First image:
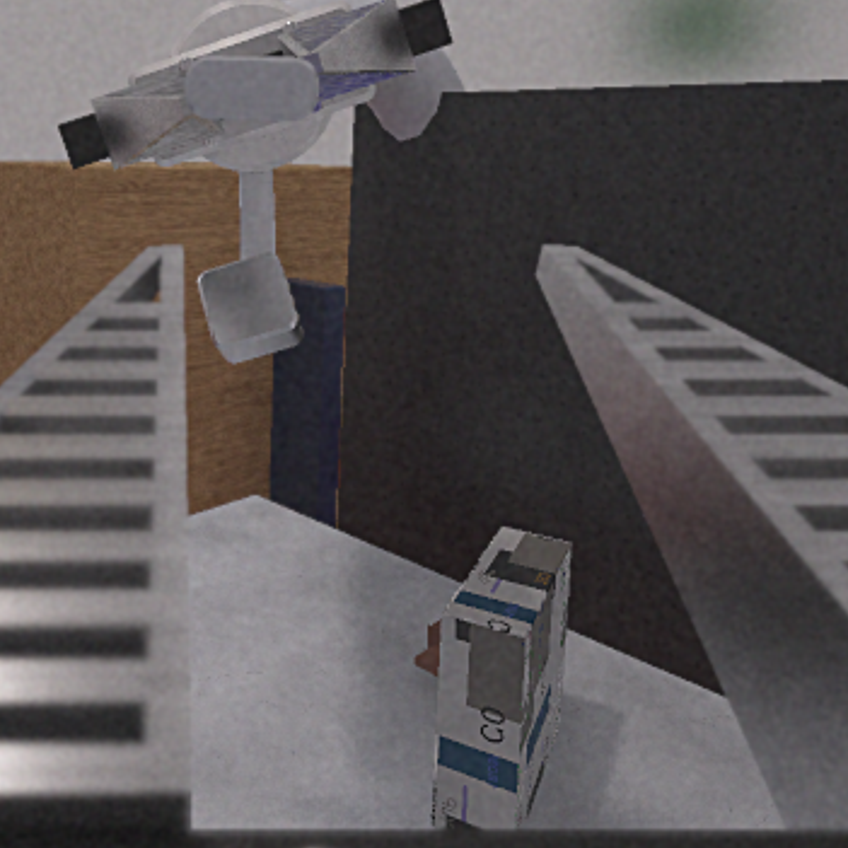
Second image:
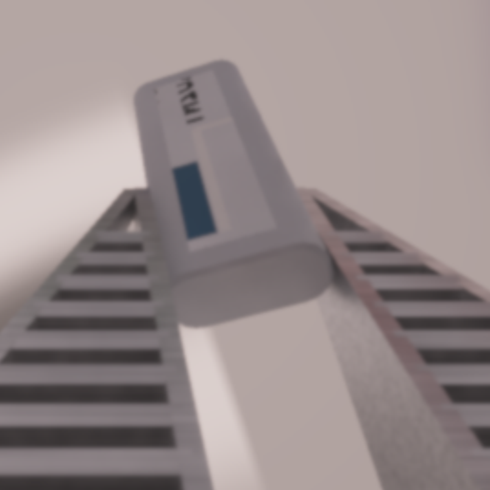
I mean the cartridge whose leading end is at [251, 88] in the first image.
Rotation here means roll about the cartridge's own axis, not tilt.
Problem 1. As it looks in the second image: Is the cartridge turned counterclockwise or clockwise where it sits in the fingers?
Counterclockwise

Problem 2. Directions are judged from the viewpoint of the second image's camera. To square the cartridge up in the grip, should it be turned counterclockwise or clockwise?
Clockwise

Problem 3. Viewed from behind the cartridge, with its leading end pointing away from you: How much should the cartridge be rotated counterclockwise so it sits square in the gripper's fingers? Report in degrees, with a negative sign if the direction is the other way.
-19.6

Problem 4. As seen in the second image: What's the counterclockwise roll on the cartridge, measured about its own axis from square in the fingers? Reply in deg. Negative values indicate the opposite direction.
19.6
